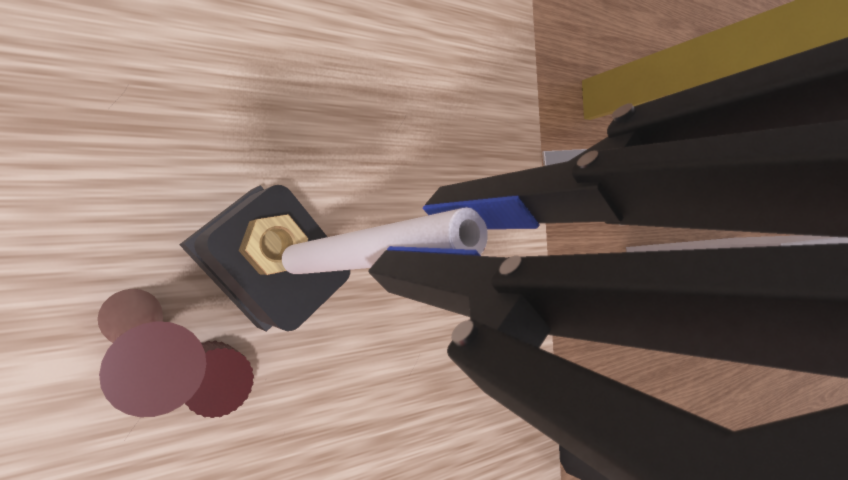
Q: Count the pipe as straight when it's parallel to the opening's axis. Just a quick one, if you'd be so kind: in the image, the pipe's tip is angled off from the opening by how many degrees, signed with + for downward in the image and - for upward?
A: +3°
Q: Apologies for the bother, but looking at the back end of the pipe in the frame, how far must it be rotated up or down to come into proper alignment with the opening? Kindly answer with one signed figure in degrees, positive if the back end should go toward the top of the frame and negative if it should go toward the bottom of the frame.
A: -3°
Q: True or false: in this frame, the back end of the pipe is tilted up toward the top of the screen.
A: True
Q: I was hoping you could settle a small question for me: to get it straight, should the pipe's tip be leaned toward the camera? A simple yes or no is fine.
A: No
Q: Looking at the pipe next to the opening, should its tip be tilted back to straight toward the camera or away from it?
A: Its tip should be tilted back away from the camera.
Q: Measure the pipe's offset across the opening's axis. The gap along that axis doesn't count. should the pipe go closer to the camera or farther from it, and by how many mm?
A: closer to the camera, 7 mm
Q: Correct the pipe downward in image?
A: No
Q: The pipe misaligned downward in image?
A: Yes
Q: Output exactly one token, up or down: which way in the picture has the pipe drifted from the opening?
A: down
